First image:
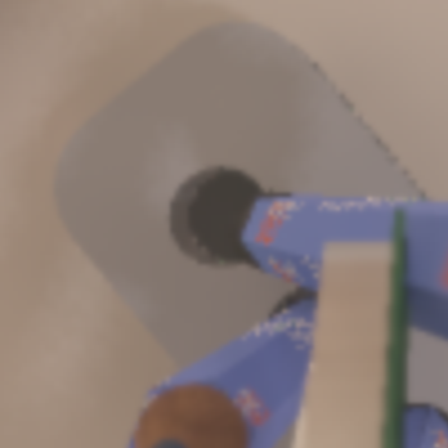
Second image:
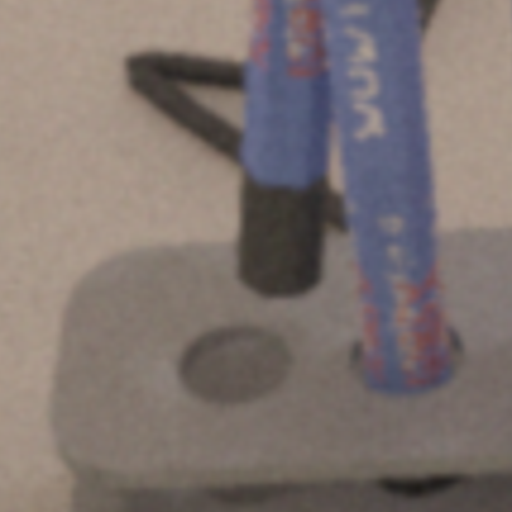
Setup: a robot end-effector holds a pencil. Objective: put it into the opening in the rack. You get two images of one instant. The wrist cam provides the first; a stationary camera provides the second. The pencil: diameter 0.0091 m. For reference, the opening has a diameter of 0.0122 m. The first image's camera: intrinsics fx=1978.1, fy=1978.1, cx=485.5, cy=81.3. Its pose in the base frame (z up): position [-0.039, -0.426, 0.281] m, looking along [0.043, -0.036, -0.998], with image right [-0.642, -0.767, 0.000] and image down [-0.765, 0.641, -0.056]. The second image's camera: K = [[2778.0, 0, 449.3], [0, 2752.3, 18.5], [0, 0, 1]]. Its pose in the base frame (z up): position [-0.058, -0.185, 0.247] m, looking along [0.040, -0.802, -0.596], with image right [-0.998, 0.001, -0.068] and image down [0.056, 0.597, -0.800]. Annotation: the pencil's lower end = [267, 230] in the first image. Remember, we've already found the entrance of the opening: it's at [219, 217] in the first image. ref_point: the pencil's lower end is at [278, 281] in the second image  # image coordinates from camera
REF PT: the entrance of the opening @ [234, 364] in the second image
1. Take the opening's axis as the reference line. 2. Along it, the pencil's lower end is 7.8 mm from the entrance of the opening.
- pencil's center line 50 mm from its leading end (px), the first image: [331, 243]
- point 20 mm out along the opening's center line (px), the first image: [195, 219]
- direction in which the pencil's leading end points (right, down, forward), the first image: [-0.23, 0.05, 0.97]
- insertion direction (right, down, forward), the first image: [0.00, 0.06, 1.00]
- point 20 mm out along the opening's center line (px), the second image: [211, 222]
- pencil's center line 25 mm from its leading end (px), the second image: [291, 74]
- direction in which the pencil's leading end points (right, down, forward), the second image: [-0.08, 0.89, 0.45]
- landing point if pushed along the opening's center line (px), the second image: [286, 335]
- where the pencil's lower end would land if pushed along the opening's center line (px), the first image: [274, 229]

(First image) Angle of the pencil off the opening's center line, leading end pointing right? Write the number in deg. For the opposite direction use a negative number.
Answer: -13

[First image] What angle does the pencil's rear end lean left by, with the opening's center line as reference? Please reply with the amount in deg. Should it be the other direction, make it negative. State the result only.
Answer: -13

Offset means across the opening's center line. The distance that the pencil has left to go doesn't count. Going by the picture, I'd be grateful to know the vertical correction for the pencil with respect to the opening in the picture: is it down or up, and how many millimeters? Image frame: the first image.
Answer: Up, 1.4 mm

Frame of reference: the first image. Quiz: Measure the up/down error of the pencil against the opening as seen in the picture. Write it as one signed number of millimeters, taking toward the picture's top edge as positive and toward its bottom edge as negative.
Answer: -1.4 mm

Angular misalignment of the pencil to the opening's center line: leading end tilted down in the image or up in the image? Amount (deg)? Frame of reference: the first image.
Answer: 0°

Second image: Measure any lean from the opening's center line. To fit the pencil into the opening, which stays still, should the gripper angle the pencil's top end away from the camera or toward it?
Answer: Angle the top end 8 degrees toward the camera.

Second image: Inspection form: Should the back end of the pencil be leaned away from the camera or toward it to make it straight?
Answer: The back end should be leaned 8° toward the camera.
